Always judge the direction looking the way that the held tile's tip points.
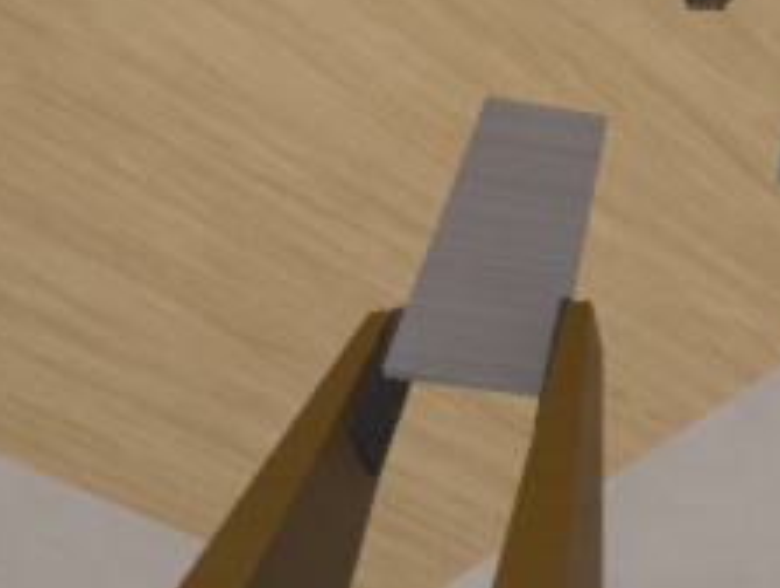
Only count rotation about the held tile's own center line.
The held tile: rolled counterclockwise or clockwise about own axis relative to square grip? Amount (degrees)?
16 degrees clockwise
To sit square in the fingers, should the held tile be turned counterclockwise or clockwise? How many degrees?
16 degrees counterclockwise
